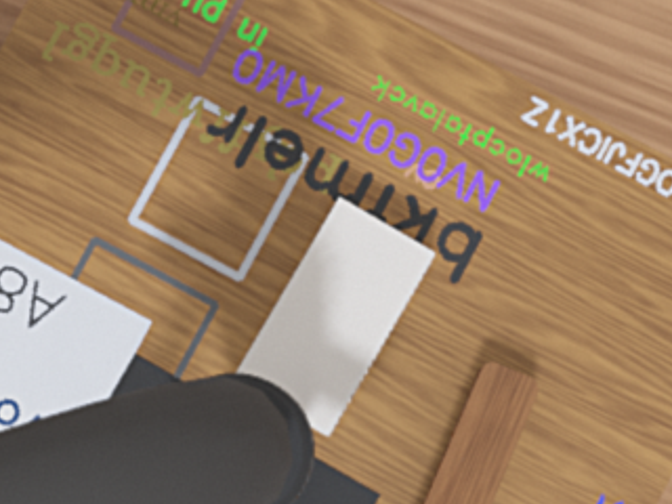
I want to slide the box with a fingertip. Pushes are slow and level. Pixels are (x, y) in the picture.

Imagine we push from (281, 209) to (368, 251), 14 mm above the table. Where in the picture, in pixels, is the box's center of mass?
(334, 319)

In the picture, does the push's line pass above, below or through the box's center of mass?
Above it

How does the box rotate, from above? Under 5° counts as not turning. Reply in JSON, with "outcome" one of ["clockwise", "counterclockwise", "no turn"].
{"outcome": "clockwise"}
